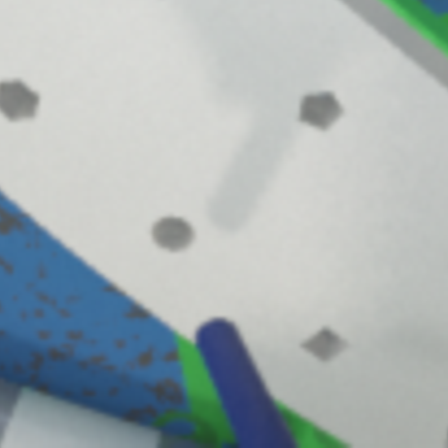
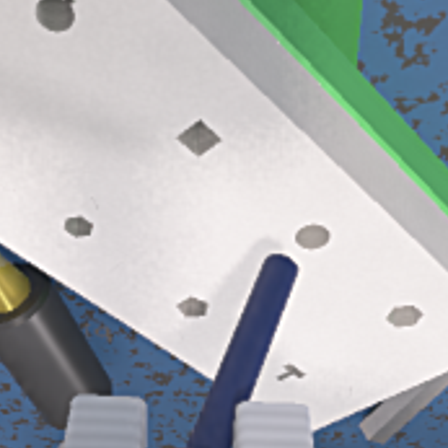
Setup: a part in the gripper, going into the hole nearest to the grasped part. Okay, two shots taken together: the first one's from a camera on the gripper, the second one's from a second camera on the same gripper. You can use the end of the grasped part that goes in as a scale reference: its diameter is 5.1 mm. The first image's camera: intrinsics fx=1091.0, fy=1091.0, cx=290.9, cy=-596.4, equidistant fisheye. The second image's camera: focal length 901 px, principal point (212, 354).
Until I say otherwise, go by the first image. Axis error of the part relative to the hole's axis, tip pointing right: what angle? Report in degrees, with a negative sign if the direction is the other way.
-17

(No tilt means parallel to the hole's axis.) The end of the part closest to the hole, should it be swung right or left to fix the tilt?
It should be swung right.

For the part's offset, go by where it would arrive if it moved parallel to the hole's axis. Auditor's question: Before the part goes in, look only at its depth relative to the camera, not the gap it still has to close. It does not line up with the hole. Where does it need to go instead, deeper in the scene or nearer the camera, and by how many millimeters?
Nearer the camera, 5.5 mm

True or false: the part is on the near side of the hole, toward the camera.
False

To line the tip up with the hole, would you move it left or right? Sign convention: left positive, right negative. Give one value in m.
0.0069

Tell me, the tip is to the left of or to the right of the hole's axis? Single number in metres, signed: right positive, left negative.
0.0069
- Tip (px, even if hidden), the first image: (215, 332)
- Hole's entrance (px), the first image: (173, 234)
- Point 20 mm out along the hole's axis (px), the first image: (151, 321)
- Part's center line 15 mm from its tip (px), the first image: (250, 407)
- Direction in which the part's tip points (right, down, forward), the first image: [-0.29, 0.21, 0.93]
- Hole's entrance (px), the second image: (312, 237)
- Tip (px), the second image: (281, 264)
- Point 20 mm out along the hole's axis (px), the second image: (319, 339)
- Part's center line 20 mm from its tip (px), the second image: (238, 373)
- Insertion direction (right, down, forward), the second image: [0.02, -0.80, 0.61]
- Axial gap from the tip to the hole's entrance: 0.0124 m
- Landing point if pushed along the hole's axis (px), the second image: (279, 203)
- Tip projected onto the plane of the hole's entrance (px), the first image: (223, 278)

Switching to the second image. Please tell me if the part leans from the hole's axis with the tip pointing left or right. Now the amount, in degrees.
Right, 17°
